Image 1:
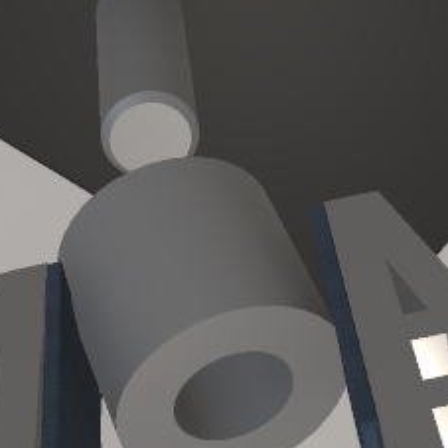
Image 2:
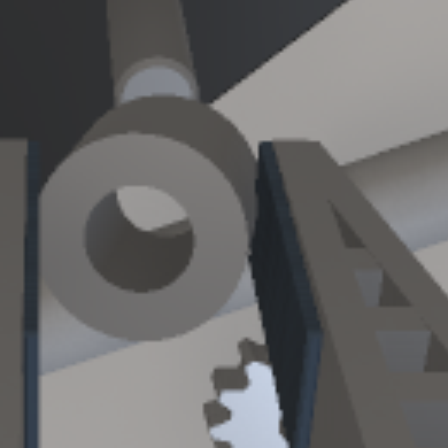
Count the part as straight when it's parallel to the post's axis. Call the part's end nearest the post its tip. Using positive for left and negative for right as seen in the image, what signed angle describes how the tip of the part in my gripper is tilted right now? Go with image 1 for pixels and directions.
13.3°

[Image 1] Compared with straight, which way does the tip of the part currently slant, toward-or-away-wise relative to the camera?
Toward the camera

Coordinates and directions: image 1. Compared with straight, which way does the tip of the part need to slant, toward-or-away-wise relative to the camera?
Away from the camera

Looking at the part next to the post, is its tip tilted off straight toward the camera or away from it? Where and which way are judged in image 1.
Its tip is tilted off toward the camera.
